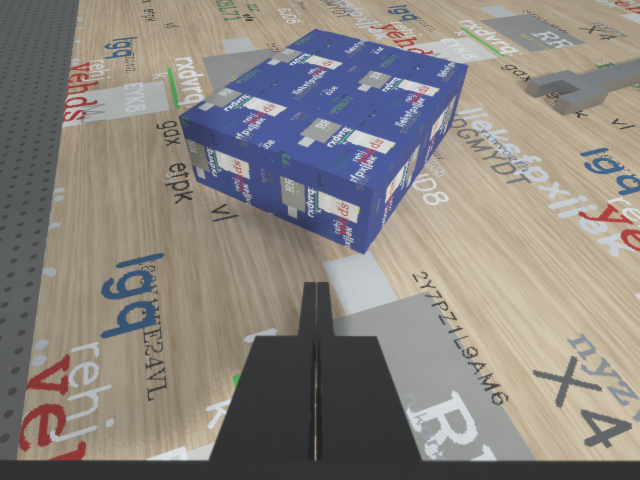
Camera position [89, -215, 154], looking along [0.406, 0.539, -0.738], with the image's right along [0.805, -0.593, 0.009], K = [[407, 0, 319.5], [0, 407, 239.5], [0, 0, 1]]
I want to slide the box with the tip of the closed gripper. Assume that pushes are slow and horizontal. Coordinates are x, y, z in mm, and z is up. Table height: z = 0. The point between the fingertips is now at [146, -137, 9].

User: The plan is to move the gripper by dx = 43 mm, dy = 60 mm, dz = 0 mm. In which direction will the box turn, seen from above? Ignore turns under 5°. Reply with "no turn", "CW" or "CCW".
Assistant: no turn
